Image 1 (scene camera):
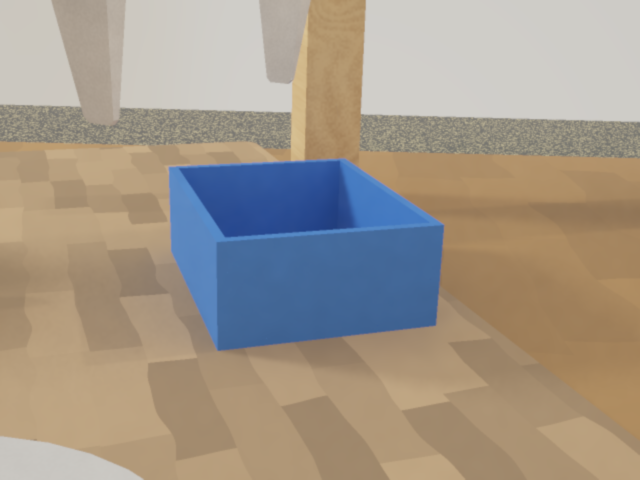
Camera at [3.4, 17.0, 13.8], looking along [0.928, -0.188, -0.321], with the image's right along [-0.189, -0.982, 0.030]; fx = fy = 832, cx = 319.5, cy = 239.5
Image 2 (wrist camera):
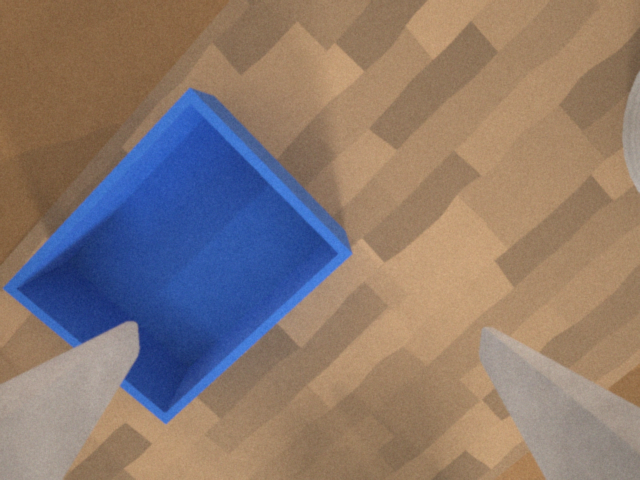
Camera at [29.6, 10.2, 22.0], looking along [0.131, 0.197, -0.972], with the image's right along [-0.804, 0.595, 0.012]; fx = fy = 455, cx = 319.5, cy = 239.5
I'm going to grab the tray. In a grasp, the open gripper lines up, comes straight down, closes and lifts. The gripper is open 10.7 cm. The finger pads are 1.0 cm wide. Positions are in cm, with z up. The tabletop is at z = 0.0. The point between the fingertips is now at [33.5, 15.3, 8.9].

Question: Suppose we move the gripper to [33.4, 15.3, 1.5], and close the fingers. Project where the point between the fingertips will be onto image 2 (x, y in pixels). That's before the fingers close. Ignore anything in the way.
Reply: [313, 268]

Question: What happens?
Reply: It's held firmly, and lifts cleanly.

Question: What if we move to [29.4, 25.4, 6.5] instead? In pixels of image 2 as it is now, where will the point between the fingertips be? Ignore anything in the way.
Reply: [545, 444]

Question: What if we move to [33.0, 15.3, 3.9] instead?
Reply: [321, 279]
